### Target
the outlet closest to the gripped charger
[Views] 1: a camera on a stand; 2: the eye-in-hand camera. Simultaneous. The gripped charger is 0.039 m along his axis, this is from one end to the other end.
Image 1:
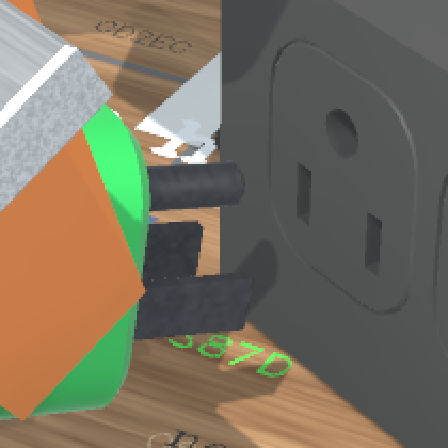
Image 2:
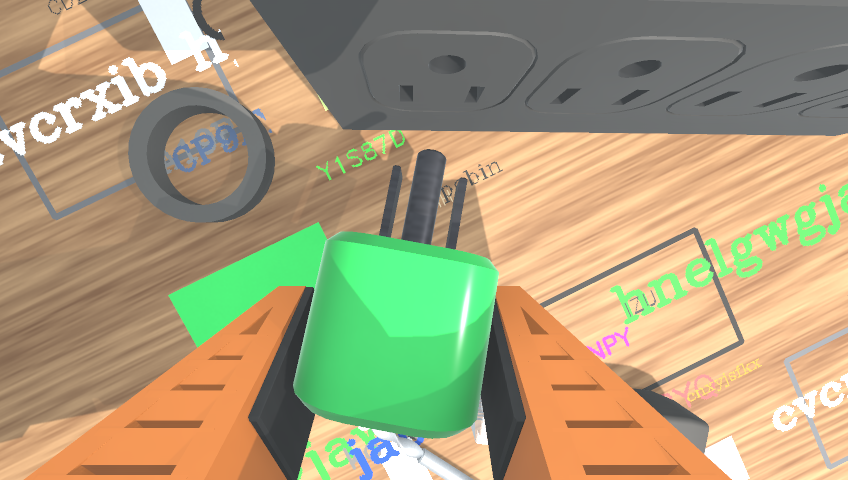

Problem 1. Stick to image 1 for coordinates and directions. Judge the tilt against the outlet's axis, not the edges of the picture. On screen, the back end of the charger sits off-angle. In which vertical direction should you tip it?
Down
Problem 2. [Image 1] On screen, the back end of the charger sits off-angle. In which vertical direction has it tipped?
Up
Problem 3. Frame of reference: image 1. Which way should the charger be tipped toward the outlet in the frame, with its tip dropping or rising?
rising
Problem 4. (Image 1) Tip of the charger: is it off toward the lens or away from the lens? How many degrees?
Toward the lens, 2°
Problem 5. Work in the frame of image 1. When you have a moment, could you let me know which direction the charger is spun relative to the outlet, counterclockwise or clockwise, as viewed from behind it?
Counterclockwise
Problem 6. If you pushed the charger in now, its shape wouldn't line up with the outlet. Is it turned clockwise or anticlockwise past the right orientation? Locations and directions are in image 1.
It's turned anticlockwise past it.
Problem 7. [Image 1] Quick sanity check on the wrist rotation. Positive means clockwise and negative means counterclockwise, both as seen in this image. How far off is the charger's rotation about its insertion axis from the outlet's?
-3°
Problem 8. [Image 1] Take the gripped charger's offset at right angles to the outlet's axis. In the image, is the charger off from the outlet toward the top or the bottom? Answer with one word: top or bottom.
bottom
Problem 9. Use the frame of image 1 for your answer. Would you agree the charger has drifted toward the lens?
No
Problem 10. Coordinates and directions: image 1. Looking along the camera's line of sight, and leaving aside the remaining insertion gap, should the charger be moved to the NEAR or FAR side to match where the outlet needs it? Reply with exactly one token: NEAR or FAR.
NEAR
